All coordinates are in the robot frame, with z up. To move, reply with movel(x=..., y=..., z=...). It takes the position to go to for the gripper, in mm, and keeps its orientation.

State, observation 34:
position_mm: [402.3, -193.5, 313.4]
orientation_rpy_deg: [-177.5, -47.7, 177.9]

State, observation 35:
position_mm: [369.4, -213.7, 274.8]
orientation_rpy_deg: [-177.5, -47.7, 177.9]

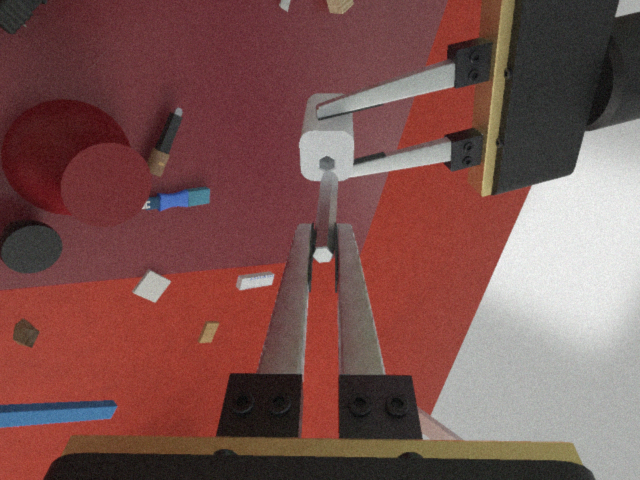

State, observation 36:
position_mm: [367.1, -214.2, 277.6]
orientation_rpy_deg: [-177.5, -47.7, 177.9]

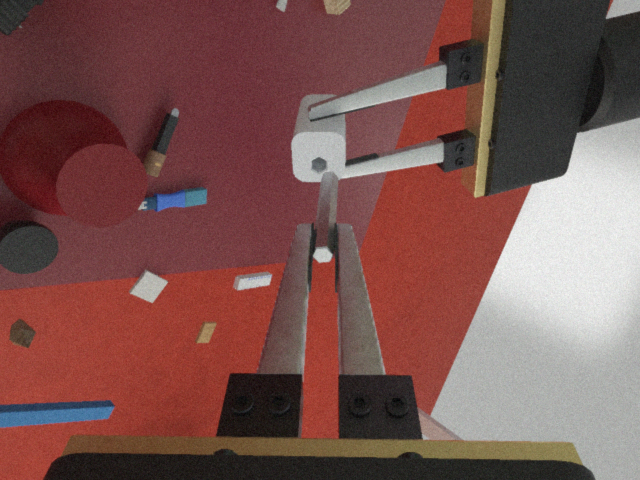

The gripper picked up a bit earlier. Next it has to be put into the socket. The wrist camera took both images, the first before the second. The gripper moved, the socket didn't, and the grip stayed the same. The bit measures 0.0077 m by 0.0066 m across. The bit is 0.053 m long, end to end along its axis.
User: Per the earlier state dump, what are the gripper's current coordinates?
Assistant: [367.1, -214.2, 277.6]
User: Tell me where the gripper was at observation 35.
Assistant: [369.4, -213.7, 274.8]
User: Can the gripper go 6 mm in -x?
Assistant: movel(x=361.1, y=-214.2, z=277.6)
